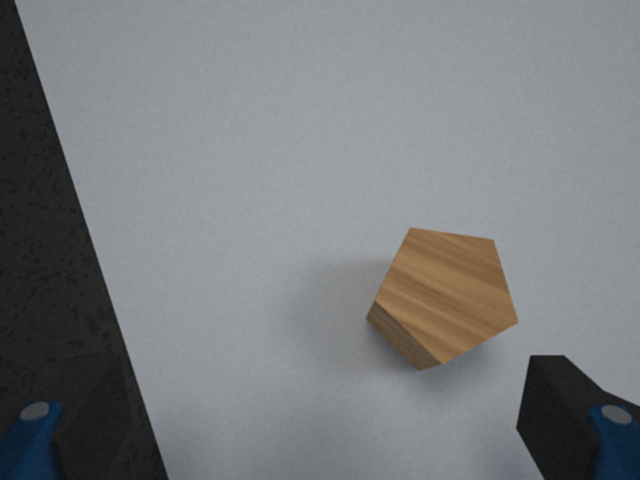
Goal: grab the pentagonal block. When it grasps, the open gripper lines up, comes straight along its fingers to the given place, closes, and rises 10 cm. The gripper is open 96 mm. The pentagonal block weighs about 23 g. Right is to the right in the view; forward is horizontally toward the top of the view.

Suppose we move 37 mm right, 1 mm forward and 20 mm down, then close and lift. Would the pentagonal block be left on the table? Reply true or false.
true

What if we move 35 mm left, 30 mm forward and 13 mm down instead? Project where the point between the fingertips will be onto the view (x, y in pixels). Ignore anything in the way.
(205, 284)
